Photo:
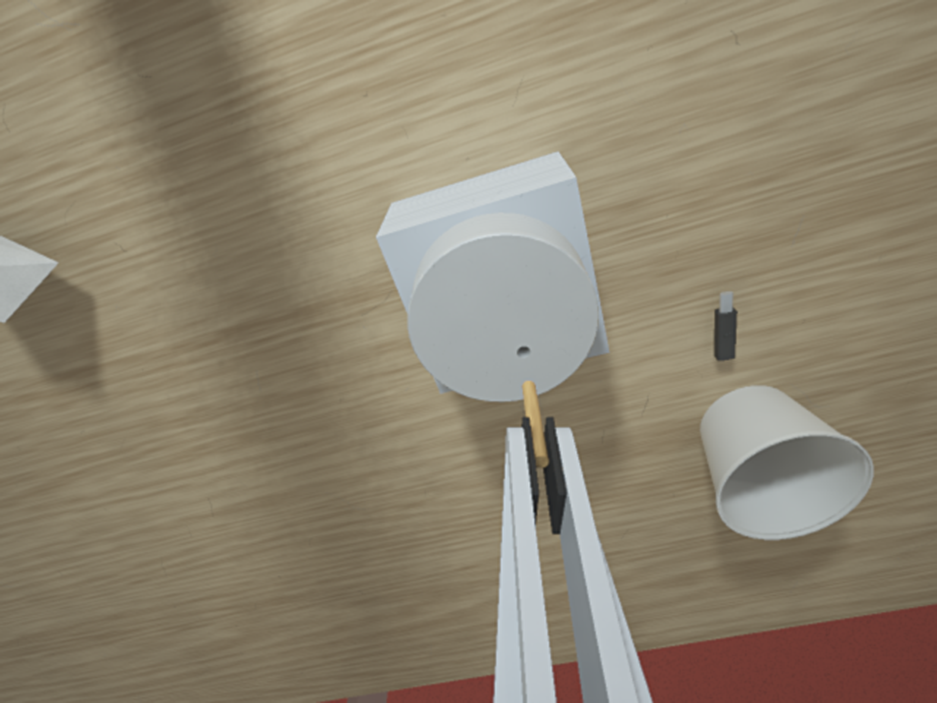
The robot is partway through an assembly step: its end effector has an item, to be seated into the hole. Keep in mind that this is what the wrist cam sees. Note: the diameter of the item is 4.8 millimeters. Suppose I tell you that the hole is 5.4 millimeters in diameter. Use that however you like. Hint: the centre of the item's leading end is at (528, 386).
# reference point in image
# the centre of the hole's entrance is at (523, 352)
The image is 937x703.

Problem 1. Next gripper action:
It's lined up and straight, so slide it straight in.
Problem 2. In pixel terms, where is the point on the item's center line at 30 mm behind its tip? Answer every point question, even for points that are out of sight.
(537, 444)
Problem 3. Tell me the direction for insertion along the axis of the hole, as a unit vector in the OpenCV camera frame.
[0.01, -0.53, 0.85]
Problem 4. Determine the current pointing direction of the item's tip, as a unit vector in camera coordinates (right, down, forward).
[0.01, -0.53, 0.85]
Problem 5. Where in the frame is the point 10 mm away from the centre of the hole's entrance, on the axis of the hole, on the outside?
(525, 366)
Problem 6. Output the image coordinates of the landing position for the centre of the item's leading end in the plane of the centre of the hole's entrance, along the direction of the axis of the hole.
(523, 352)
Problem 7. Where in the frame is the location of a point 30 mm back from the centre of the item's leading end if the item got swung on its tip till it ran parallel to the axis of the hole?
(537, 444)
